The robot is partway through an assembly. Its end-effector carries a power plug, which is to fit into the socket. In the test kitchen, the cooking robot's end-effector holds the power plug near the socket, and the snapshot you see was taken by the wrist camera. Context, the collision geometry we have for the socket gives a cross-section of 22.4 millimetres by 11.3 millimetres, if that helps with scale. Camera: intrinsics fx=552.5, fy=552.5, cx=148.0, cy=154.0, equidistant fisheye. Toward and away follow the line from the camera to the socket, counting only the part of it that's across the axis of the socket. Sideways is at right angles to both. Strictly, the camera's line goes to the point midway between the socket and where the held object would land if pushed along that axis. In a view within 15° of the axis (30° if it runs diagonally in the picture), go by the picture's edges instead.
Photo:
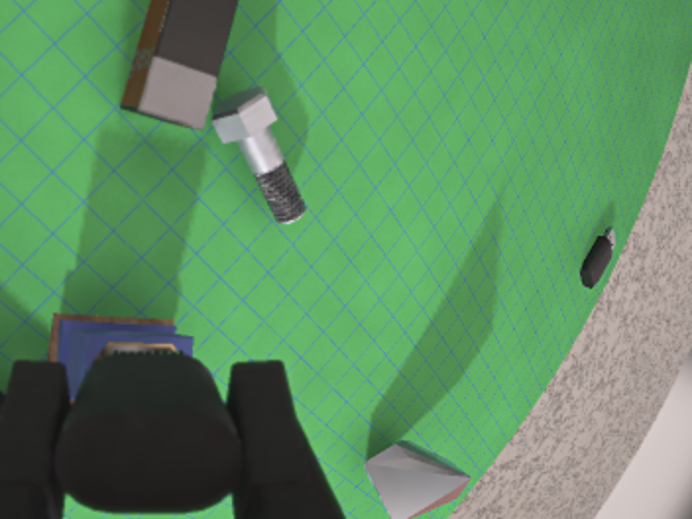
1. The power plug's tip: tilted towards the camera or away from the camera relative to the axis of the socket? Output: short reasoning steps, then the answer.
Tip at x=148, y=372
50 mm back along its center line: x=148, y=462
If it were straight, that would be at x=267, y=411
The difference has a component of 82.2 px towards the camera
At about 5.94 px/mm, that's 82.2 / 5.94 = 13.8 mm
Its rear end leans asin(13.8 / 50) = 16° that way, so its tip points away from the camera
=> away
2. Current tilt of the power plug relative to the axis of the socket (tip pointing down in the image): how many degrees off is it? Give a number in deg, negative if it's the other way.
-15
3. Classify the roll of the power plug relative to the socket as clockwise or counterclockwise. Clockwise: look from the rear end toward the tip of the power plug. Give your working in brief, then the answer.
Across its tip, its midline runs from x=101, y=372 to x=196, y=372
Matched to the socket, that would run from x=101, y=368 to x=195, y=375
So it's rolled about 5° counterclockwise
=> counterclockwise
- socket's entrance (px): x=139, y=369
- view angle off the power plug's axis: 16°
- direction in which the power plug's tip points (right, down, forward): [0.00, 0.12, 0.99]
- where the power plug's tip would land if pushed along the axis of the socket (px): x=139, y=369
